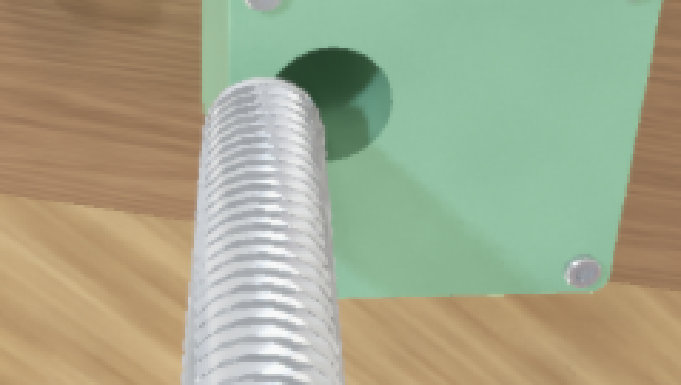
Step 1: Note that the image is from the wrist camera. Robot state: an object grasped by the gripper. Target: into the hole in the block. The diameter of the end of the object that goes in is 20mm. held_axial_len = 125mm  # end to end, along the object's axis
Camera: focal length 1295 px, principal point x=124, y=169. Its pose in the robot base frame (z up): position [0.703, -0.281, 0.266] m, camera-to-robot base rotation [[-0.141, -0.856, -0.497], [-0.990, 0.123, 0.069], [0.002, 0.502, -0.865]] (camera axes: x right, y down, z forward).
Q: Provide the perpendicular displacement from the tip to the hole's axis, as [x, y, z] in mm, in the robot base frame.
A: [2.0, -11.1, 0.0]

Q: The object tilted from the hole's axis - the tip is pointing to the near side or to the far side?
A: Far side

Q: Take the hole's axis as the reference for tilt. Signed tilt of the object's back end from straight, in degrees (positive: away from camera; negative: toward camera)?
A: -2°

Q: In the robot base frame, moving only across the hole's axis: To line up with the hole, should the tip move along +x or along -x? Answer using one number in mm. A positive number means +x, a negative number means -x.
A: 2.0

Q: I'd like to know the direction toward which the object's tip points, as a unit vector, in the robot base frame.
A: [-0.02, -0.09, -1.00]

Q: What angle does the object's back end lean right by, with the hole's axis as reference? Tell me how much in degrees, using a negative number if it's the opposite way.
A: -5

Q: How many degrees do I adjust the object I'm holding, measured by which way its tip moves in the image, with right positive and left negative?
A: -5°

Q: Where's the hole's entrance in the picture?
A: x=328, y=105

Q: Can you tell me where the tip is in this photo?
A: x=262, y=127

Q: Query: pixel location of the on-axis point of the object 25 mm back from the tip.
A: x=262, y=205

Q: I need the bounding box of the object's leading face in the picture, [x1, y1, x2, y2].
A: [209, 78, 317, 174]

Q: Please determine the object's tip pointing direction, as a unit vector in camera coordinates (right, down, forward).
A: [0.09, -0.49, 0.86]

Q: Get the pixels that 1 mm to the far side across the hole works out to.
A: 5.3

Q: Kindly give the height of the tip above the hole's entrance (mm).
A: 1.0 mm

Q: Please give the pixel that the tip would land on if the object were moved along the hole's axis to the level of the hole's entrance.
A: x=262, y=124

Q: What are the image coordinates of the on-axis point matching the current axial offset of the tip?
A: x=329, y=108

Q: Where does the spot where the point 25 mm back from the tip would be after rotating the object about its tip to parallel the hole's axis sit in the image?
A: x=278, y=206
